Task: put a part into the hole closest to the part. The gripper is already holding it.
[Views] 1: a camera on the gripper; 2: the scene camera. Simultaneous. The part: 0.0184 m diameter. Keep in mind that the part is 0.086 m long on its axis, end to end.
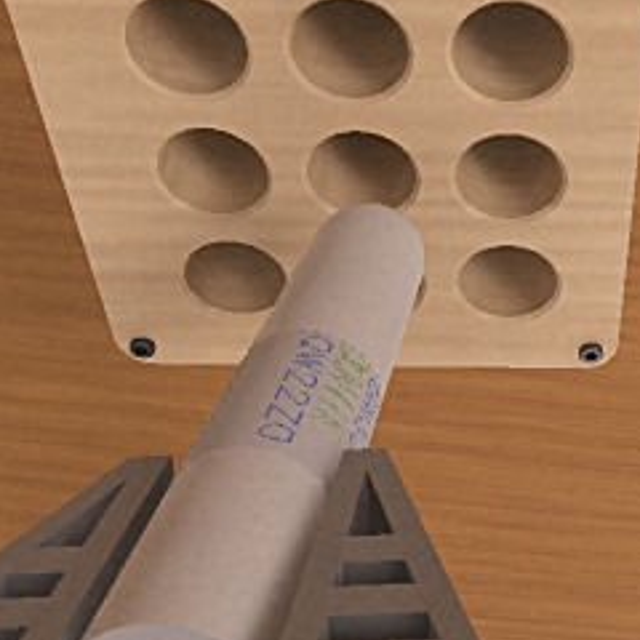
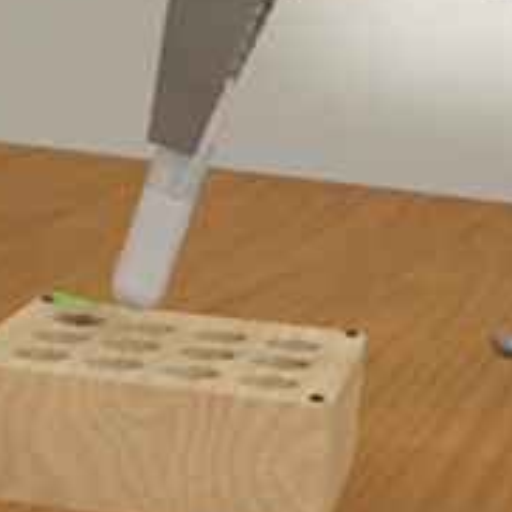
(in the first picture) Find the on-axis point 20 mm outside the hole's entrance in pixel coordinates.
(342, 255)

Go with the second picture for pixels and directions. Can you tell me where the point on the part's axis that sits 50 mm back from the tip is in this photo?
(176, 174)

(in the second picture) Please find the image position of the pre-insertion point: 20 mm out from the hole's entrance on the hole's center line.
(136, 288)

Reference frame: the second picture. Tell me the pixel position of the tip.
(130, 308)

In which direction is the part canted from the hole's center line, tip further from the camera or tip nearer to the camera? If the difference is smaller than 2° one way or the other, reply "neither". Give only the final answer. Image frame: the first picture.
Further

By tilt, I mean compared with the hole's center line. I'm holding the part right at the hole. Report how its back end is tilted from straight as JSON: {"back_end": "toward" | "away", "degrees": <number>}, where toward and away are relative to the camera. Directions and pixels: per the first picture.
{"back_end": "toward", "degrees": 13.7}

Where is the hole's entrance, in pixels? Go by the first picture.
(361, 177)

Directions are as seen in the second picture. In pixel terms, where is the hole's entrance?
(133, 343)

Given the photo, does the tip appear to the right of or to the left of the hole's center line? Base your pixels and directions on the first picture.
Right

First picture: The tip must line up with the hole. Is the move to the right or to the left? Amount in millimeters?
Left, 5.0 mm

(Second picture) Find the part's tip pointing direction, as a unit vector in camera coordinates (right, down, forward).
[-0.32, 0.92, 0.23]

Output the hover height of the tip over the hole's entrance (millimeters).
13.9 mm

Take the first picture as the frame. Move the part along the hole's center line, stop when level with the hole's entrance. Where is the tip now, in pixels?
(388, 181)

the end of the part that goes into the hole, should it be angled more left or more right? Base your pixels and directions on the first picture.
left

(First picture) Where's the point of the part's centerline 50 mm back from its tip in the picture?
(292, 428)

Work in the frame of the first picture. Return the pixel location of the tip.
(378, 234)

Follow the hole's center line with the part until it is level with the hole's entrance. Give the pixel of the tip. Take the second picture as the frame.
(128, 346)

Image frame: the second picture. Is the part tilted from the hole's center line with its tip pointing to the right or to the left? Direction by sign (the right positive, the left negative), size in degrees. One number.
-15.2
